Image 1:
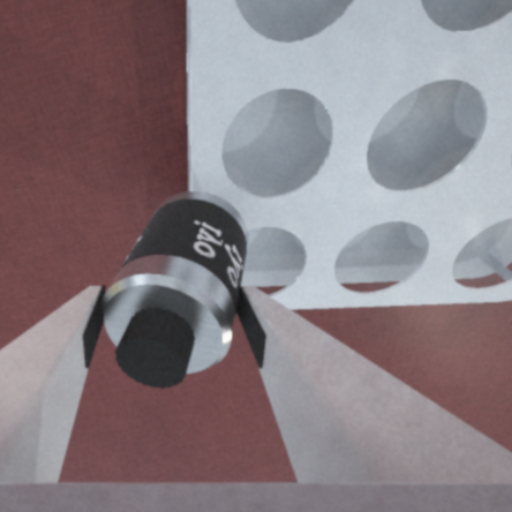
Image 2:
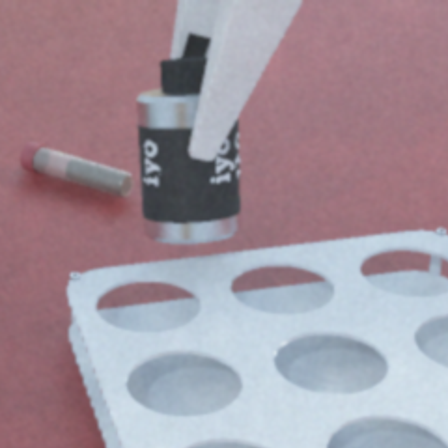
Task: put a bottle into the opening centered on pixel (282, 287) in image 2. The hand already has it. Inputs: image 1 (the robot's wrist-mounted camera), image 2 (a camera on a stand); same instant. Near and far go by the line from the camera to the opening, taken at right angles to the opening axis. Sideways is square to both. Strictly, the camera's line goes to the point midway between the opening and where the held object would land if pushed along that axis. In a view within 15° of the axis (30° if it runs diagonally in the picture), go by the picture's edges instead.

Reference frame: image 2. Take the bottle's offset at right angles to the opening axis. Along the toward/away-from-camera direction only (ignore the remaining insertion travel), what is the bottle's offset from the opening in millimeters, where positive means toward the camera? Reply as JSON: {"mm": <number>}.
{"mm": -20.0}
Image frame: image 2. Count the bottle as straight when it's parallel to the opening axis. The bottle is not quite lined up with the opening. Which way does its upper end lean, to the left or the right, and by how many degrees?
To the left, 4.2°
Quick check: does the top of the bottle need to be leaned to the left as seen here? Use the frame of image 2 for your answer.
No.
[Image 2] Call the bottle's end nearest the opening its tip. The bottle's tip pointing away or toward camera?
toward
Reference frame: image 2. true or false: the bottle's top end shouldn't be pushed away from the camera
true
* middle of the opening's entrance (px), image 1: (276, 148)
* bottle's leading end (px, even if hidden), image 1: (198, 235)
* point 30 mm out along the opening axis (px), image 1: (298, 180)
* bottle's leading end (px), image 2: (192, 233)
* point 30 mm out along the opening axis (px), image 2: (287, 220)
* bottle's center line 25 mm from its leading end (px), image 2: (189, 172)
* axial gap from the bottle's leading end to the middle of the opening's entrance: 12.5 mm
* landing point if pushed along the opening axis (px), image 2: (191, 260)
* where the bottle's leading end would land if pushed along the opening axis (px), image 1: (196, 220)
